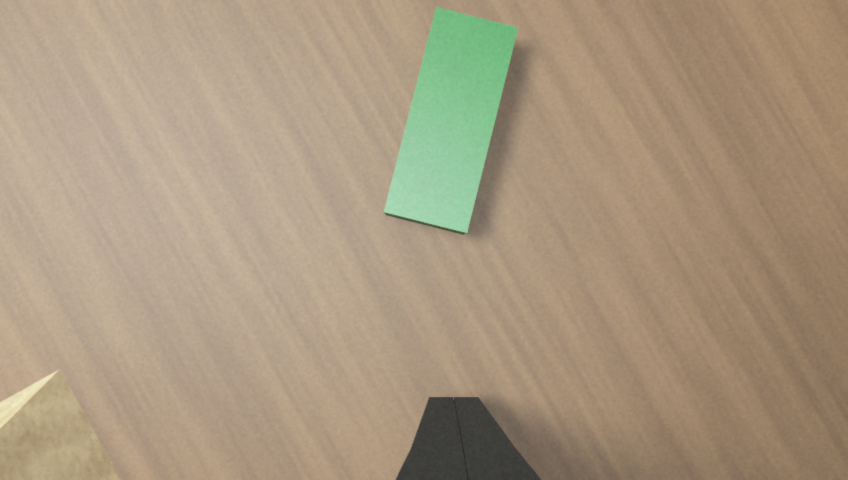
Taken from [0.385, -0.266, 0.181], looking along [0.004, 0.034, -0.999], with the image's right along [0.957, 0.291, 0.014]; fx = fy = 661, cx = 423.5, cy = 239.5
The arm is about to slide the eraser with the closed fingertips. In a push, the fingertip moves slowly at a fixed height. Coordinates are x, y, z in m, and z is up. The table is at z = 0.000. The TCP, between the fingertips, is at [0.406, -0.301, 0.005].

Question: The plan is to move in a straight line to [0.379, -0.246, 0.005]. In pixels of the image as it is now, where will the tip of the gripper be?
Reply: [413, 183]

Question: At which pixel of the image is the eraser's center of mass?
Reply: [450, 124]

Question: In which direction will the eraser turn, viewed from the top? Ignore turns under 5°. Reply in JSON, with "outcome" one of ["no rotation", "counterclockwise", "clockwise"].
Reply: {"outcome": "clockwise"}
